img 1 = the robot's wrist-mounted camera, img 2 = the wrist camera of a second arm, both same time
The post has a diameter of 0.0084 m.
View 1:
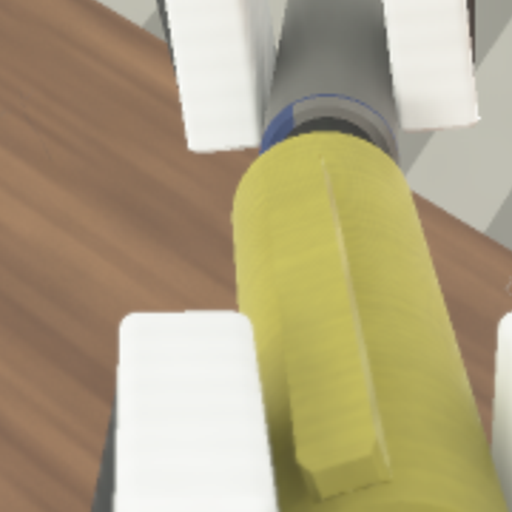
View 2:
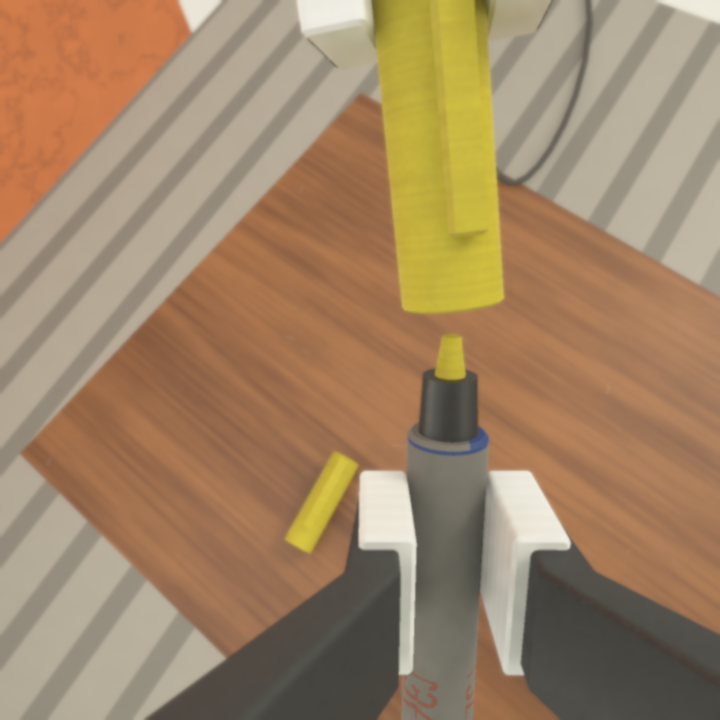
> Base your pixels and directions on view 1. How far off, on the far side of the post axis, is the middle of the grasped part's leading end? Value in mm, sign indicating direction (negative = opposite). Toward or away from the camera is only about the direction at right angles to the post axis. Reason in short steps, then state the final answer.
View 1: leading end at [322, 213], post at [322, 238]
View 2: leading end at [452, 304], post at [451, 336]
Let g be the gap along the axis, d the offset away from view 1's camera, and s the offset to the right in view 1
s ≈ -0.2 mm
In view 1 it looks -1.8 mm out along the axis: 0.44 g + 0.9 d = -1.8
In view 2 it looks 4.0 mm out along the axis: 0.97 g + 0.22 d + 0.01 s = 4.0
Solving: g = 5.2 mm, d = -4.5 mm
So: -4.5
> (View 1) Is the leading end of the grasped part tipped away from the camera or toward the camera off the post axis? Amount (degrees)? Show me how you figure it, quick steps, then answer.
If it were straight, the grasped part would be seen about 25° from end-on
It's seen about 26° from end-on
Its back end leans 26 - 25 = 1° away from the camera, so its leading end points toward the camera
So: Toward, 1 degree
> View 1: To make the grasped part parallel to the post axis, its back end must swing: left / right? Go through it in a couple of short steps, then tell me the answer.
Leading end at [322, 213]
30 mm back along its center line: [368, 459]
If it were straight, that would be at [302, 450]
The difference has a component of 66.4 px right
At about 18.8 px/mm, that's 66.4 / 18.8 = 3.5 mm
Its back end leans asin(3.5 / 30) = 7° that way, so its leading end points left
So: Left
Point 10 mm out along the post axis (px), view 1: [317, 302]
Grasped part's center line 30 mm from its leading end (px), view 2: [431, 45]
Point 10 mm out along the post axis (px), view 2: [454, 261]
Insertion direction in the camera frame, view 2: [0.00, 0.96, 0.26]
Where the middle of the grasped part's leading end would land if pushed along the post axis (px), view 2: [450, 343]
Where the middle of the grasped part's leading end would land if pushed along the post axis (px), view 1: [324, 183]
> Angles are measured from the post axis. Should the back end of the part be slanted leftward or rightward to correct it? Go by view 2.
It should be slanted rightward.
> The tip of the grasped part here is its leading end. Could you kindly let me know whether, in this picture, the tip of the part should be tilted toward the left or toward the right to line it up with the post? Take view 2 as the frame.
The tip should be tilted toward the left.
